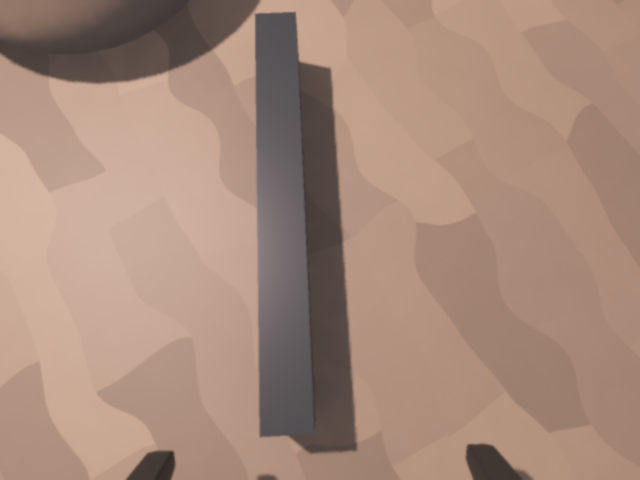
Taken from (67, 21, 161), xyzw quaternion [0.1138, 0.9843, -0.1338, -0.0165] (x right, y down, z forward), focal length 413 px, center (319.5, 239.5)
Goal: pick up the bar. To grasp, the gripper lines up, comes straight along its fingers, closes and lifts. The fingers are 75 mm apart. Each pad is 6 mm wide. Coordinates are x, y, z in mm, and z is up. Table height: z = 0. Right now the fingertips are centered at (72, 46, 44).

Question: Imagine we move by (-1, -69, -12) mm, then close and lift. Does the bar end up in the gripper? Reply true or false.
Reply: false

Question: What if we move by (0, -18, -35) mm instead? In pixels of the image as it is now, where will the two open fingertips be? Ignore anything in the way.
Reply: (201, 379) and (415, 375)

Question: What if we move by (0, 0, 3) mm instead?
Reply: (170, 461) and (470, 454)

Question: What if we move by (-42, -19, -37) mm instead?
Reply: (318, 348) and (525, 344)
